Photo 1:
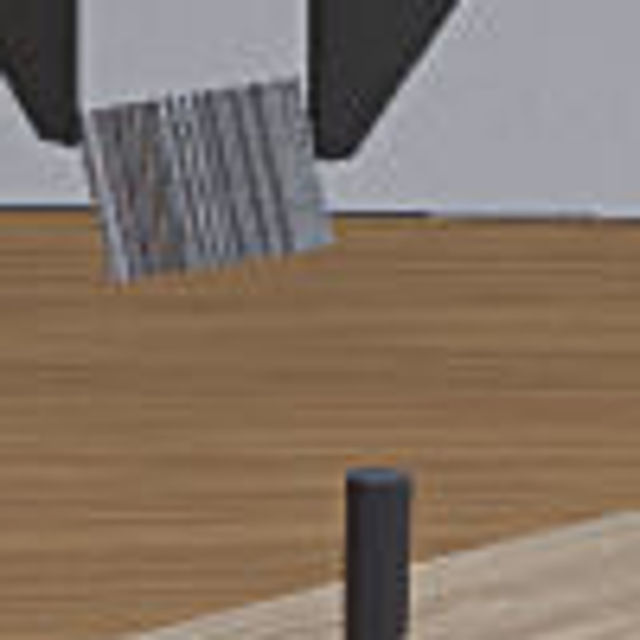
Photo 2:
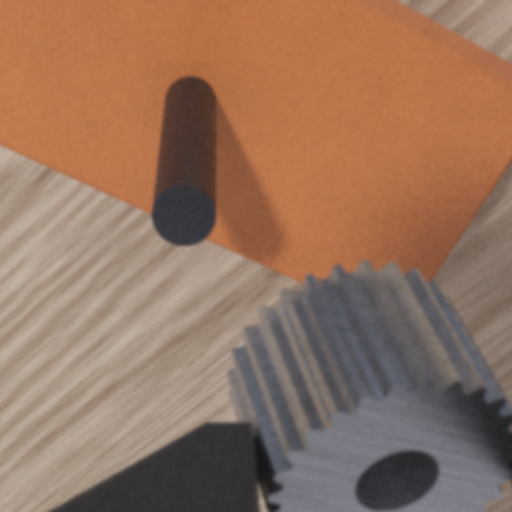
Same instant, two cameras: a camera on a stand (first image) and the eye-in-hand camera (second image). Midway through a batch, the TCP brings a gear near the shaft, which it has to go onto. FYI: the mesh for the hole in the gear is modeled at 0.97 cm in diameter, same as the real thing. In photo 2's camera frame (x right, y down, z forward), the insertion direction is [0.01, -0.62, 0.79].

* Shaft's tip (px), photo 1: (379,475)
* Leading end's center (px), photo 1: (222,261)
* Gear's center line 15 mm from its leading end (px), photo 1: (196,142)
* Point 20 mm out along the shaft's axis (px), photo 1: (384,323)
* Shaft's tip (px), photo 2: (183,216)
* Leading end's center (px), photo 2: (342,360)
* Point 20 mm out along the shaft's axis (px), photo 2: (179,283)
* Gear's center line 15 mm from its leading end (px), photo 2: (380,445)
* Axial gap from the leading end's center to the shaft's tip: 25.5 mm
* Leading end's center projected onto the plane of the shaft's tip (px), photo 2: (326,267)
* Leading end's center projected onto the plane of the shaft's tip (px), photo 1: (220,456)

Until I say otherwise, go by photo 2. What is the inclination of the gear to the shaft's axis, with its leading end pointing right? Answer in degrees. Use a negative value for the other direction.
-11

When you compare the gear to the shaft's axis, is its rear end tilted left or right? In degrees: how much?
11 deg right

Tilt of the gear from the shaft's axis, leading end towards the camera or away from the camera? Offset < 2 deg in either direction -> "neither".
Towards

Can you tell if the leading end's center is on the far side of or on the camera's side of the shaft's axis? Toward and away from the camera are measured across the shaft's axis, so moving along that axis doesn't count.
Far side

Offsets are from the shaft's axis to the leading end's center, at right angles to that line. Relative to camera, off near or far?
Far
